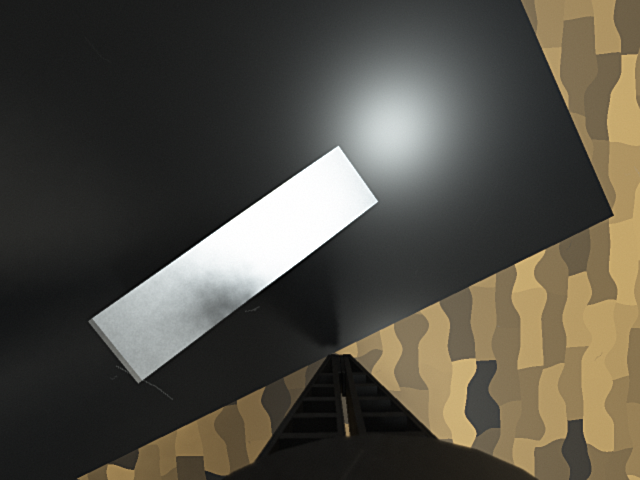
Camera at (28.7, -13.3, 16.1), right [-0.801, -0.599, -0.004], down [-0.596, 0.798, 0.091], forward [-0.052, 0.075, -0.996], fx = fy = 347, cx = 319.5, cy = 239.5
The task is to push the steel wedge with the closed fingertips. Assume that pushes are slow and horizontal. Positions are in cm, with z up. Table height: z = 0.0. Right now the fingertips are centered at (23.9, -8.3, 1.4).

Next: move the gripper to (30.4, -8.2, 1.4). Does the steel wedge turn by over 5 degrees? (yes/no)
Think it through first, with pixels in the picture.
The push goes from (339, 365) to (216, 279).
In the picture, it goes mostly left.
The center of mass is at (218, 276).
The push's line passes through the center of mass.
Pushing left, through the center of mass, slides it with almost no turn.
Answer: no

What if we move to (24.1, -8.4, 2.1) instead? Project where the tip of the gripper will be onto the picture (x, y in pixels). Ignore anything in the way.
(338, 368)

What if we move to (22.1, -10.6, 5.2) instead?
(431, 396)
